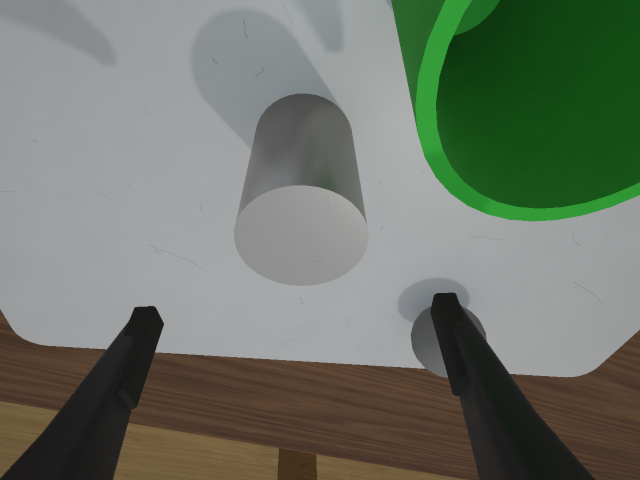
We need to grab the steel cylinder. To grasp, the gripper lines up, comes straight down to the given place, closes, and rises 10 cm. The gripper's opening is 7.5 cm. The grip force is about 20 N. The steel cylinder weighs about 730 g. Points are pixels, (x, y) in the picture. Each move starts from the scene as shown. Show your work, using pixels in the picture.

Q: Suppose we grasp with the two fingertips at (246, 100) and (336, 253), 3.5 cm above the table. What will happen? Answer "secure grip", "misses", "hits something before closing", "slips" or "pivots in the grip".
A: Way in: clear.
The fingers overlap it by 3.1 cm from their tips.
Width at the pads: 4.2 cm
Once gripped, the pads press on it head-on.
Weight: about 730 g
Center of mass: (303, 183), 0.2 cm horizontally from the middle of where it's gripped
The pads can hold that.
Answer: secure grip

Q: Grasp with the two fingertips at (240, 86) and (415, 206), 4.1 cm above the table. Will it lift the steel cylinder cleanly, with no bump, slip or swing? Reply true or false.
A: Way in: clear.
The fingers overlap it by 2.5 cm from their tips.
They meet a corner or a slope.
That's too steep for friction to hold.
Answer: false

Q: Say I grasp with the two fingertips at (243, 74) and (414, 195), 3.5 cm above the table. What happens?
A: Way in: clear.
The fingers overlap it by 3.0 cm from their tips.
They meet a corner or a slope.
That's too steep for friction to hold.
Answer: It slips out as the fingers close.
